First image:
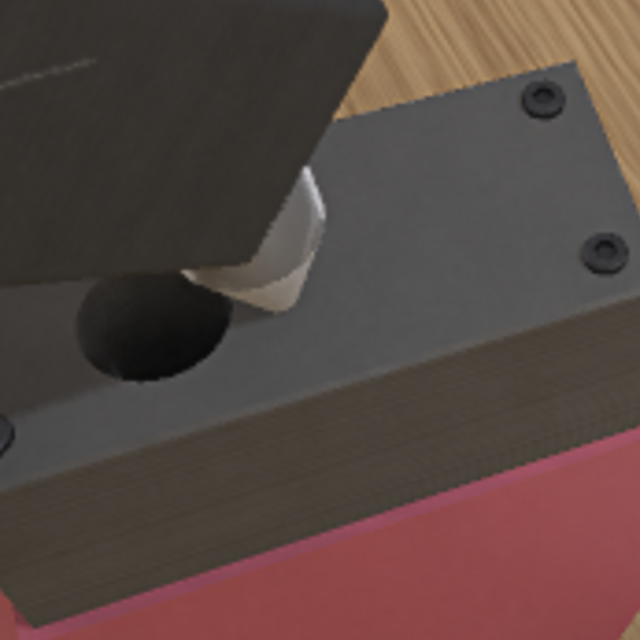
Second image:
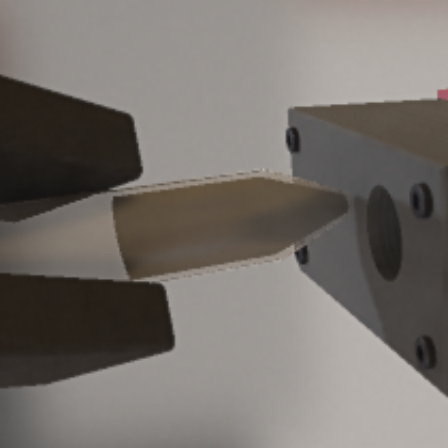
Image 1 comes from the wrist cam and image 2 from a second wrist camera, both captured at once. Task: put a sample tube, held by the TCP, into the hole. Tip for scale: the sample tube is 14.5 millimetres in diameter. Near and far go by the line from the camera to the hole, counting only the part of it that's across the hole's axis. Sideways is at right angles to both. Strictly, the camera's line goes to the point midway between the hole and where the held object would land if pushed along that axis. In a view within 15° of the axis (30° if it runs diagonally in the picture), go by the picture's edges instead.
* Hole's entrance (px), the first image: (154, 316)
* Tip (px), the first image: (279, 296)
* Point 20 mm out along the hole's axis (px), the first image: (104, 208)
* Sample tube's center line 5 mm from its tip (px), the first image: (267, 271)
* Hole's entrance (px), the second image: (383, 233)
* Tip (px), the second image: (349, 202)
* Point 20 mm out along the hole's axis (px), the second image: (254, 249)
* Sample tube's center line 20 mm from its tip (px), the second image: (228, 222)
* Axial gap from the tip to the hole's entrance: 1.3 mm
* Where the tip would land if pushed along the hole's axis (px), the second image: (356, 202)
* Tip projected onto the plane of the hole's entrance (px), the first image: (281, 302)
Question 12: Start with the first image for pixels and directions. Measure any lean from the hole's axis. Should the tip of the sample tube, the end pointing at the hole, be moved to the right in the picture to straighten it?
No
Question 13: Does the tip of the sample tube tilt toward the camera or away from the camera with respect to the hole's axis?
Toward
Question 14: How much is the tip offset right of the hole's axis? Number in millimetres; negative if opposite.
+11.7
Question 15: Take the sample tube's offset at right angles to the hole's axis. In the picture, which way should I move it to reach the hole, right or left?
left
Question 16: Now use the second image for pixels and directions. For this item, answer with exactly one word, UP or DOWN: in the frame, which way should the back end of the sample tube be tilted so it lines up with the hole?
UP
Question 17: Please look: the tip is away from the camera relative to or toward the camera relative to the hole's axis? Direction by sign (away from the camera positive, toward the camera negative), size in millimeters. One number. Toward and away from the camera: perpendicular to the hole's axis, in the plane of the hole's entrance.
+11.0
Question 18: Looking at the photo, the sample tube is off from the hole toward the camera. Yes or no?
No
